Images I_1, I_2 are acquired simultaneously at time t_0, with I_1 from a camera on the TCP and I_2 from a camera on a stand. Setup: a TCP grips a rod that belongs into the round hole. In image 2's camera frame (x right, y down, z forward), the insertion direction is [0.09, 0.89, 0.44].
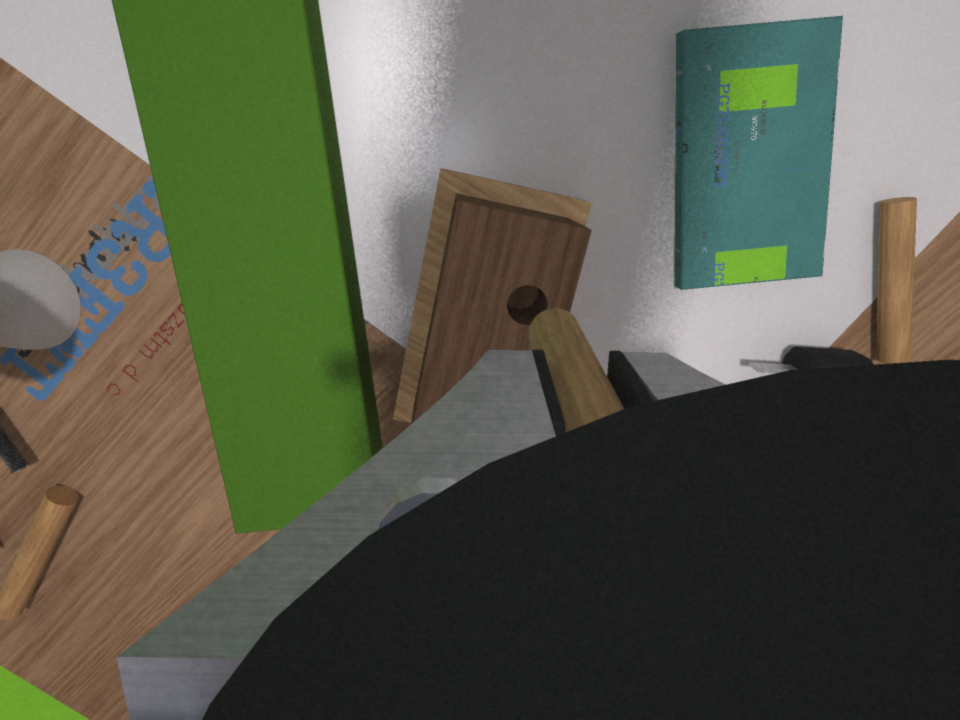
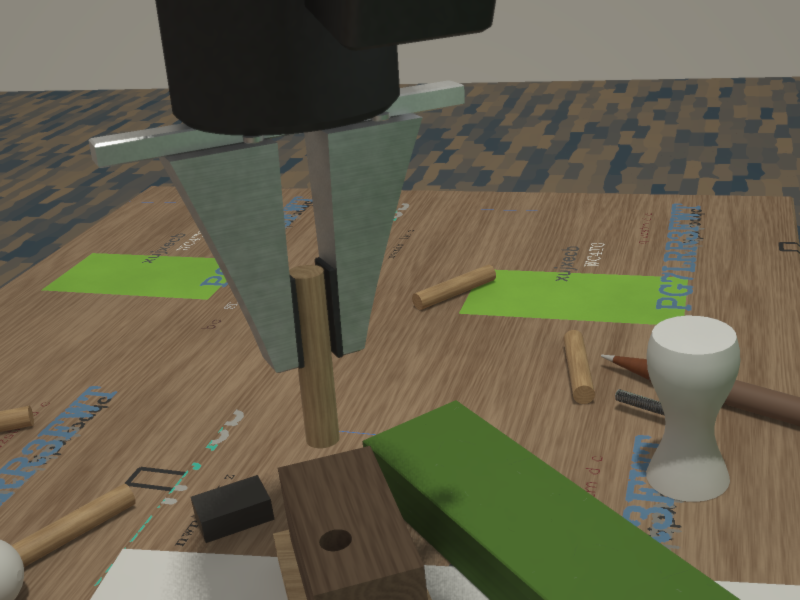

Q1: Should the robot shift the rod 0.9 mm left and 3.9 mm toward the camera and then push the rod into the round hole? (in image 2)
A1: No. That move goes the wrong way. Tilt the rod's rear end 2° left, pivoting on its tip. Shift the rod 0.9 mm left and 3.9 mm away from the camera. Then guide it straight in.
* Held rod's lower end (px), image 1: (554,332)
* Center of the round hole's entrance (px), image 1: (527,305)
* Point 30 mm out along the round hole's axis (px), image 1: (543,335)
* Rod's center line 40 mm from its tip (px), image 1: (584,411)
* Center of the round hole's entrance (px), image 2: (335,540)
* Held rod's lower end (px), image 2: (322,439)
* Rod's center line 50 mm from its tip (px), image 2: (307,290)
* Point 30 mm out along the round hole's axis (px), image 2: (323,466)
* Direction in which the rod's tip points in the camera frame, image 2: [0.06, 0.91, 0.40]
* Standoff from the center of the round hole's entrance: 42.6 mm
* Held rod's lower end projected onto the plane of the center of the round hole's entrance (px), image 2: (339,547)
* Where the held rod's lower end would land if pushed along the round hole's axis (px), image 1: (529,290)
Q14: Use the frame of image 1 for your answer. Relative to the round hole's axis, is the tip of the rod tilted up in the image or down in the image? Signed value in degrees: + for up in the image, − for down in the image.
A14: +1
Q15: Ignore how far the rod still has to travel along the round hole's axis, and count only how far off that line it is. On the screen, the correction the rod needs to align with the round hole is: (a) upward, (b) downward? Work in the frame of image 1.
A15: (b) downward
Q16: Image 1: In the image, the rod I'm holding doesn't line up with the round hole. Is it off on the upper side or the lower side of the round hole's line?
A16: upper
